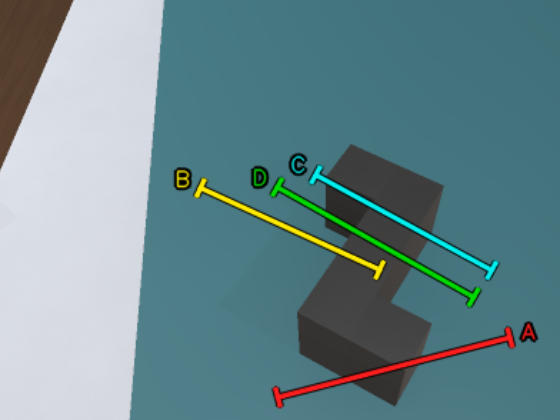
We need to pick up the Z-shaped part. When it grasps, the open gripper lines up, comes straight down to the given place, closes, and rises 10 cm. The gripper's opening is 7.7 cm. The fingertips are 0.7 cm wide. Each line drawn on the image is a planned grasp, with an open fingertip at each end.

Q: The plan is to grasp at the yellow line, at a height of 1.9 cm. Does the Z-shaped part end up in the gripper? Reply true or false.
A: false
